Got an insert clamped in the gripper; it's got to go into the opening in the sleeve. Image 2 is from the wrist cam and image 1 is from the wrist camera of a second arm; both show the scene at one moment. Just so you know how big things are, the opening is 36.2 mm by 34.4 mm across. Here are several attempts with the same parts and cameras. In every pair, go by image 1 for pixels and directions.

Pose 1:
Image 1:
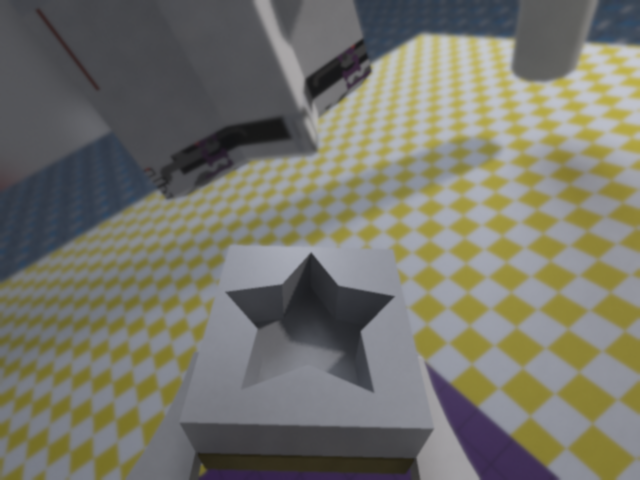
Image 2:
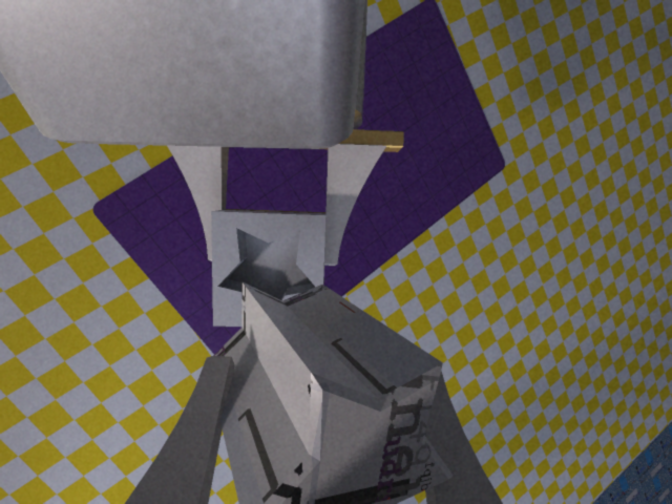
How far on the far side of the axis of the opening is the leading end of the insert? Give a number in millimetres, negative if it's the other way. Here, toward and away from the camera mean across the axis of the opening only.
11.0
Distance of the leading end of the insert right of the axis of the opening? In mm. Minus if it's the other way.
-6.9
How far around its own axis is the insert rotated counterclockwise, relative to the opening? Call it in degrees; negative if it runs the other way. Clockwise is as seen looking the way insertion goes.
-5.4
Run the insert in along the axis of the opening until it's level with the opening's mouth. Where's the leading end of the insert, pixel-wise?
(275, 277)
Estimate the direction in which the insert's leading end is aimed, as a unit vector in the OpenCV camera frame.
[0.38, 0.71, 0.60]

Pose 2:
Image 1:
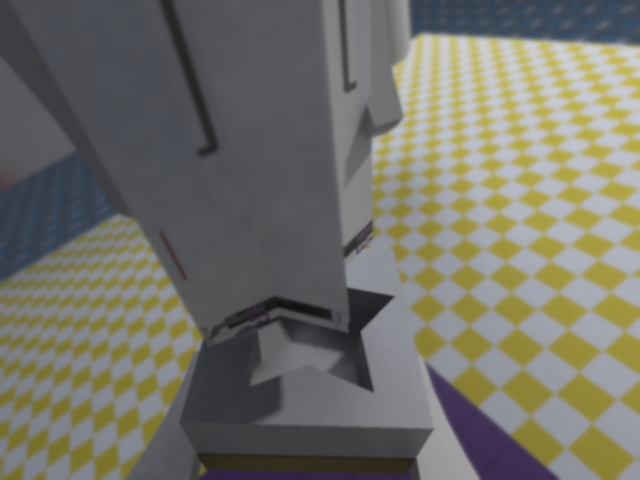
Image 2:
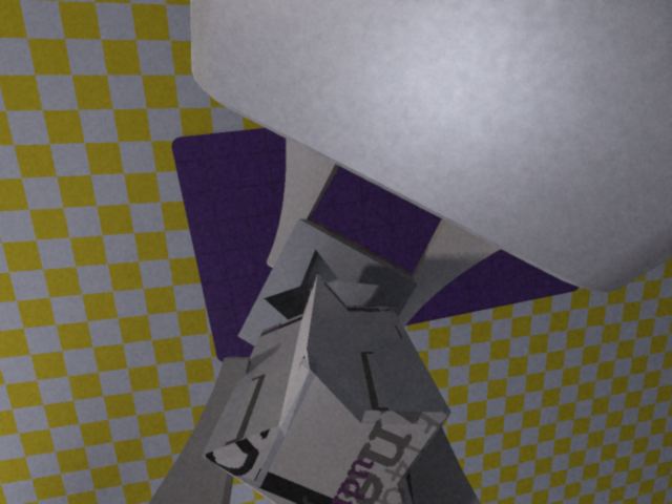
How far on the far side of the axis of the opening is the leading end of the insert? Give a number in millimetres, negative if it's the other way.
3.0
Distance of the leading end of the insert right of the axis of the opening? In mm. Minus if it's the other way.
-5.0
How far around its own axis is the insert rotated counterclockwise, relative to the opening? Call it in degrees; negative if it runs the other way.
3.0
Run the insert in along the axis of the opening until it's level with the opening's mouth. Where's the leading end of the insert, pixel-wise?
(284, 305)
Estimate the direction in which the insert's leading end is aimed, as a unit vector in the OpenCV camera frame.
[0.12, 0.74, 0.66]

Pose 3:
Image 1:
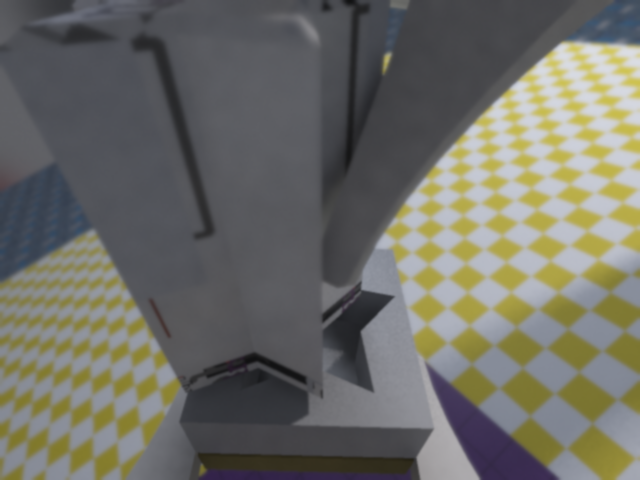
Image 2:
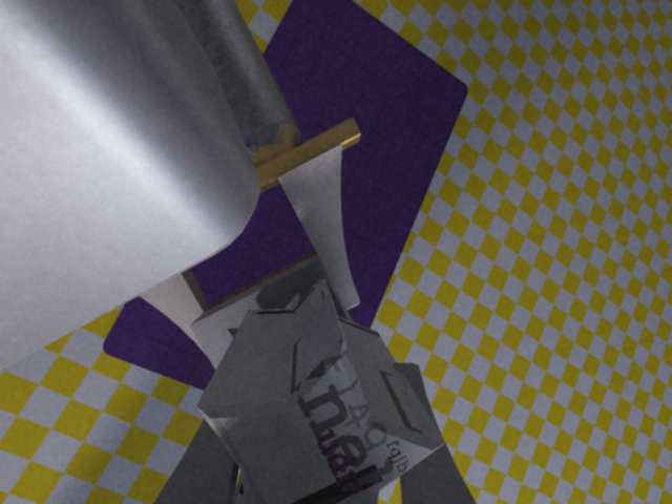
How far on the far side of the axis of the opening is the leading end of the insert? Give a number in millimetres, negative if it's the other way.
-1.3
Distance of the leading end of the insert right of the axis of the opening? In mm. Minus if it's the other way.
-8.1
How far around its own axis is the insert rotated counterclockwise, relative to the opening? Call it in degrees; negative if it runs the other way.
-2.3
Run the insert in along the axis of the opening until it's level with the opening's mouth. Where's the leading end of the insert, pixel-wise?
(268, 324)
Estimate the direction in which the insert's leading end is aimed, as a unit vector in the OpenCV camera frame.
[0.03, 0.75, 0.66]
